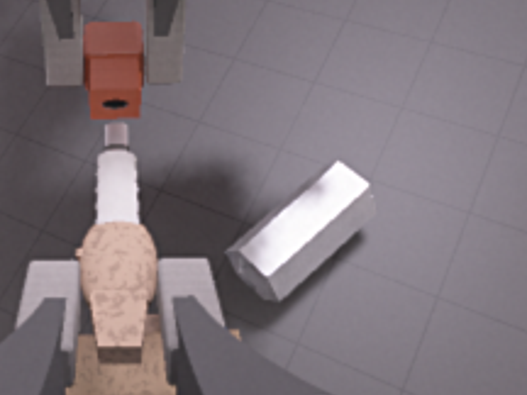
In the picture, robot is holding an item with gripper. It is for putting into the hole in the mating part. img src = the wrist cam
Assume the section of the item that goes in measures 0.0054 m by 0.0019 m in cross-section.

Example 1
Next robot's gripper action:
It's lined up and straight, so slide it straight in.
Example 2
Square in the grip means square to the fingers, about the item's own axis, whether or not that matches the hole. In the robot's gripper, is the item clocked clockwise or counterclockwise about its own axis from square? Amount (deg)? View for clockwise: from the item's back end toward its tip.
Can't tell exactly from this view: somewhere between 18.0 degrees clockwise and 13.0 degrees counterclockwise. I'd look again from closer, or from another side.
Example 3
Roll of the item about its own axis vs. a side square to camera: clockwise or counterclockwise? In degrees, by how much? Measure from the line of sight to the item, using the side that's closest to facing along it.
Unclear from this view: probably between 16.0 degrees clockwise and 14.0 degrees counterclockwise. I'd look again from closer, or from another side.
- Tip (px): (116, 126)
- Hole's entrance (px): (115, 104)
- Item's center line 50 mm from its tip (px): (118, 301)
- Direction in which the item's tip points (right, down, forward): [0.00, -0.73, 0.69]
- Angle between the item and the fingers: 18.2 degrees
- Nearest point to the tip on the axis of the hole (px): (116, 126)
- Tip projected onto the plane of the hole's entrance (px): (115, 104)
